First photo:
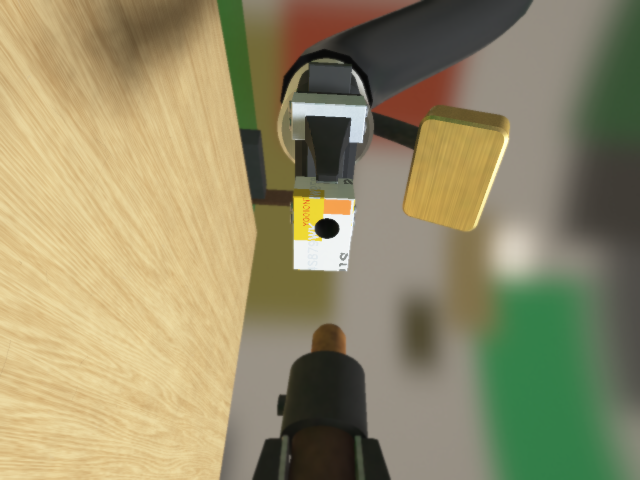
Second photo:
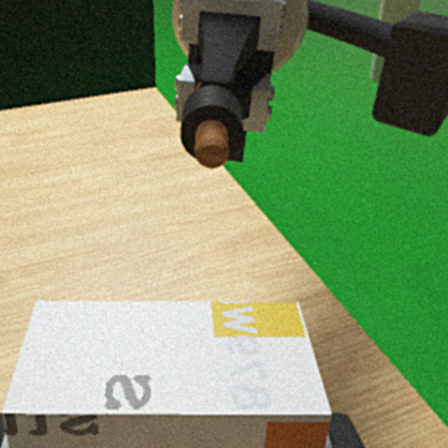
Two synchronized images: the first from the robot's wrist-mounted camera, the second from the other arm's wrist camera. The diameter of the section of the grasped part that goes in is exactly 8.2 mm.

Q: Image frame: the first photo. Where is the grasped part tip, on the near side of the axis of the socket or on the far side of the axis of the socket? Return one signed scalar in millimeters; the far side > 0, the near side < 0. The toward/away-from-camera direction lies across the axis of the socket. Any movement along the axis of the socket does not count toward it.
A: -6
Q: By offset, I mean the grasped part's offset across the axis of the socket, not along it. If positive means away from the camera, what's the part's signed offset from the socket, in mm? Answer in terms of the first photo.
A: -6 mm
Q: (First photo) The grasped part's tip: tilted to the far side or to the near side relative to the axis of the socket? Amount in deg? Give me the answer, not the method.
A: far side, 4°
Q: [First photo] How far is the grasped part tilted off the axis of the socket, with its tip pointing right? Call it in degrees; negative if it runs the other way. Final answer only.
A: 3
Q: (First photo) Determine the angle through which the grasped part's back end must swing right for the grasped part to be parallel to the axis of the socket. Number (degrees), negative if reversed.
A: 3
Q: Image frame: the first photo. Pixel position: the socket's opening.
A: (327, 228)
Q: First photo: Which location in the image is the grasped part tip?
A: (329, 332)
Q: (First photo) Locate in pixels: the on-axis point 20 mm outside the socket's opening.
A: (327, 263)
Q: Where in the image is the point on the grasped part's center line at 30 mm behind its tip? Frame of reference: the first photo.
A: (322, 461)
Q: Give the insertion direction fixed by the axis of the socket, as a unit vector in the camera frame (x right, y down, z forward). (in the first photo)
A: [0.01, -0.60, 0.80]
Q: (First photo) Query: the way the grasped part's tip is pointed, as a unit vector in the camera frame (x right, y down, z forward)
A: [0.05, -0.54, 0.84]
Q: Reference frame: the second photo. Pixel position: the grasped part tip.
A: (211, 156)
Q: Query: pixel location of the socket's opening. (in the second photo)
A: (196, 349)
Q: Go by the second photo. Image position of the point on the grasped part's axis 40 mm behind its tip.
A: (211, 96)
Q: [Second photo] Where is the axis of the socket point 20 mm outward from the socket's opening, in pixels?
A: (190, 254)
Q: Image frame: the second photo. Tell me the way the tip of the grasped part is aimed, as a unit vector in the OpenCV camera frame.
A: [-0.08, 0.37, -0.92]
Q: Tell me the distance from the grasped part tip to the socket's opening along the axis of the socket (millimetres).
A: 53 mm
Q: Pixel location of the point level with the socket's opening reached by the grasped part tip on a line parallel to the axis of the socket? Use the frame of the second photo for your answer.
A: (239, 348)
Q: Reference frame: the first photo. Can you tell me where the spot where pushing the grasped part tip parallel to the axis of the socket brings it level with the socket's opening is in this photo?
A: (328, 215)
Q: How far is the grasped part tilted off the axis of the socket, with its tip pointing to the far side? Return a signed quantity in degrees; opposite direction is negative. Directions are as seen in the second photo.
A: -3
